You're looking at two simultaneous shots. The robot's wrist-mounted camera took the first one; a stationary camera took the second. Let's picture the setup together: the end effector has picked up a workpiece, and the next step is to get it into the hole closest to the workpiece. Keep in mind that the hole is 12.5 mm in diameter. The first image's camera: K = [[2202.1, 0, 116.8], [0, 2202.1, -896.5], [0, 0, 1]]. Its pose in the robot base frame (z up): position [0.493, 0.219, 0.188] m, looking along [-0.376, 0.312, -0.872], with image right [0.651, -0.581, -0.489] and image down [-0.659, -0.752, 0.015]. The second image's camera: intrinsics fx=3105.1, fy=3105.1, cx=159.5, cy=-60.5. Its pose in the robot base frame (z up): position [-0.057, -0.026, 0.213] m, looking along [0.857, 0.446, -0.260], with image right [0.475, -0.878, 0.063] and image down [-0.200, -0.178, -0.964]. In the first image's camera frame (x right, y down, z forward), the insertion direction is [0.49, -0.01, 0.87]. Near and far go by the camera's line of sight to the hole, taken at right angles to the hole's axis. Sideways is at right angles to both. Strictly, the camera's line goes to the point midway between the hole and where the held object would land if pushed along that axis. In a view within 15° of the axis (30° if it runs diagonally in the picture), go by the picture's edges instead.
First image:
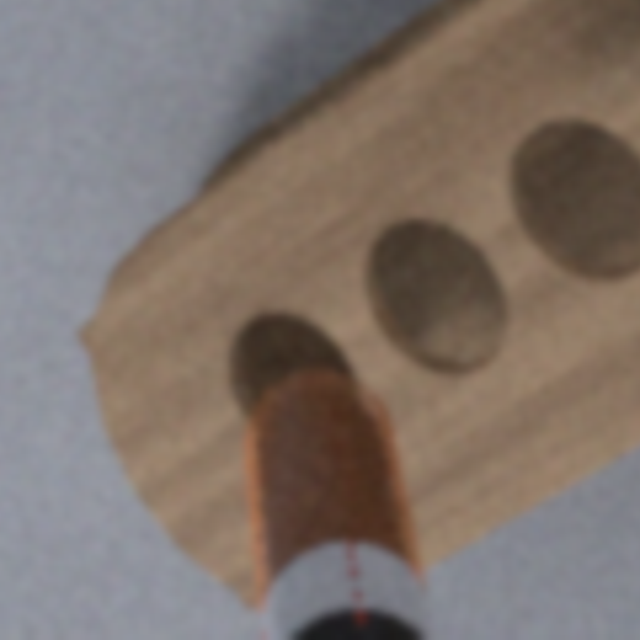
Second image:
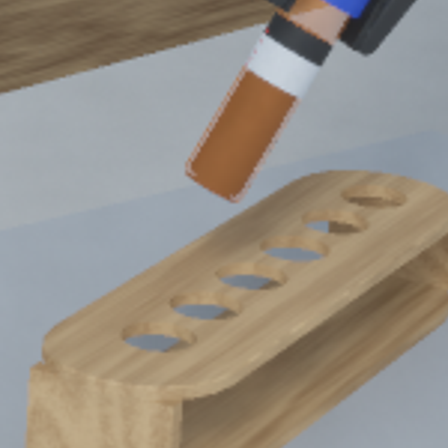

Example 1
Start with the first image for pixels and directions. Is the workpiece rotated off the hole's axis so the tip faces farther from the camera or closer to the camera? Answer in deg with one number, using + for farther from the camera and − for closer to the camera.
18

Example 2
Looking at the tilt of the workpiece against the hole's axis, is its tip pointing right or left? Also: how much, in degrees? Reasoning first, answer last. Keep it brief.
Tip at (318, 436)
20 mm back along its center line: (346, 624)
If it were straight, that would be at (193, 602)
The difference has a component of 138.7 px right
At about 17.28 px/mm, that's 138.7 / 17.28 = 8.0 mm
Its back end leans asin(8.0 / 20) = 24° that way, so its tip points left
Answer: 24° left
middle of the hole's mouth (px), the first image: (434, 296)
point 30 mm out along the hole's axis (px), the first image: (278, 506)
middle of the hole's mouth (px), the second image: (206, 305)
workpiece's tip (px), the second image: (210, 187)
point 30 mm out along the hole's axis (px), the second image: (218, 135)
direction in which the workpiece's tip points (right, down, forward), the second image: [-0.51, 0.86, 0.04]
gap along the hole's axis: 21.0 mm
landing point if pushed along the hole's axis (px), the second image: (201, 306)
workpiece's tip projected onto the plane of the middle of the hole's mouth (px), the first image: (423, 297)
